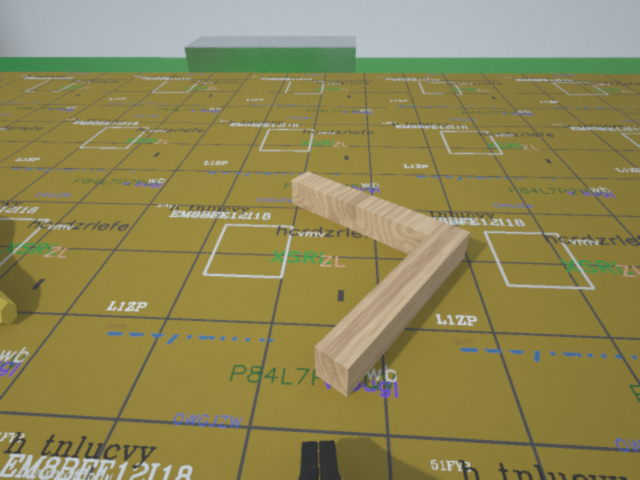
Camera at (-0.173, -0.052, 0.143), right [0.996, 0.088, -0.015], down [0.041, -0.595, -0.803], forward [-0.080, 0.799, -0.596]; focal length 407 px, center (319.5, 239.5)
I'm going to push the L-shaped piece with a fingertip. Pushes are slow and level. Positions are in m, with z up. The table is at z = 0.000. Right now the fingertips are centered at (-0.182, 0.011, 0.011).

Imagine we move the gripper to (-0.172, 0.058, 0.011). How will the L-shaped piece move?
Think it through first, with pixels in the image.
The push goes from (318, 452) to (351, 338).
In the image, it goes mostly up.
The center of mass is at (379, 249).
The push's line passes through the center of mass.
Pushing up, through the center of mass, slides it with almost no turn.
Answer: It slides along with almost no turn.
